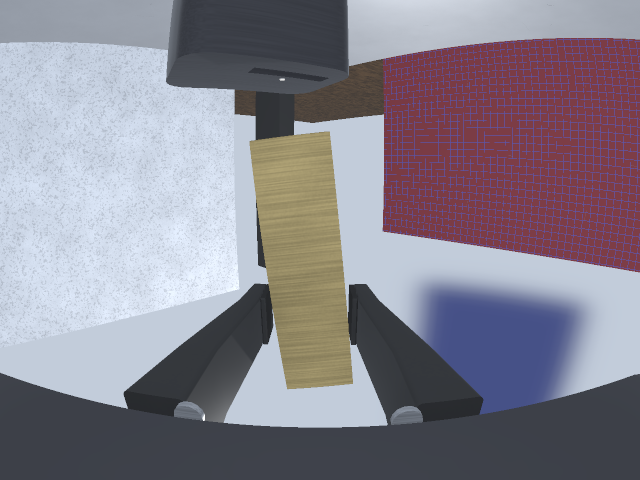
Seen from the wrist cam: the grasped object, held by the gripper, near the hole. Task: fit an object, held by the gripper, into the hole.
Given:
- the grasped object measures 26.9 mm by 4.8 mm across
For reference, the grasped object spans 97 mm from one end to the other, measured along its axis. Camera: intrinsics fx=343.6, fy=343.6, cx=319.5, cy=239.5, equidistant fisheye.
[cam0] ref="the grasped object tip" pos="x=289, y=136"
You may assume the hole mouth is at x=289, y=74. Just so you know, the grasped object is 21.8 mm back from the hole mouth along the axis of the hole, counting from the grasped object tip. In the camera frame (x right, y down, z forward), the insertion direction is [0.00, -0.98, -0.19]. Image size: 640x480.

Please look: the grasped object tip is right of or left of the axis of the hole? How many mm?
right, 0.1 mm
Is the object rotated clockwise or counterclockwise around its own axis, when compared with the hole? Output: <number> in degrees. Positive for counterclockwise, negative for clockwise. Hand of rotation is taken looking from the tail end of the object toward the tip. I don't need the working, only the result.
32
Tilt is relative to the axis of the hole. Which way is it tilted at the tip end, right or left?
left
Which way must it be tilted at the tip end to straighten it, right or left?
right
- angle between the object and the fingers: 92 degrees
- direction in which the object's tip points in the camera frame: [-0.11, -0.97, -0.22]
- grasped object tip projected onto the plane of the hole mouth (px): x=290, y=74
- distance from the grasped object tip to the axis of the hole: 0.1 mm
